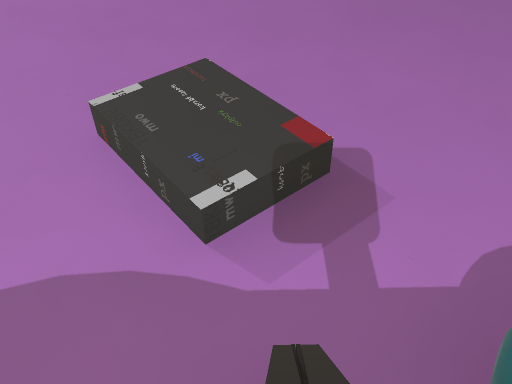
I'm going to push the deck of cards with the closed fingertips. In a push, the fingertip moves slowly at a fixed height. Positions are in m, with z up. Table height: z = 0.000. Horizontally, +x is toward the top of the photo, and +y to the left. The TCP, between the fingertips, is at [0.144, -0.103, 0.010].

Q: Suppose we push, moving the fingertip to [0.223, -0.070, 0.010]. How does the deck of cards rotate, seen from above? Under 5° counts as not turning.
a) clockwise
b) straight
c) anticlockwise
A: a

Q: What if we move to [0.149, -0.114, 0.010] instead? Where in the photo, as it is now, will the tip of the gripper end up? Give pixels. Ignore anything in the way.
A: [336, 345]

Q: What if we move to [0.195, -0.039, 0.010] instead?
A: [109, 228]
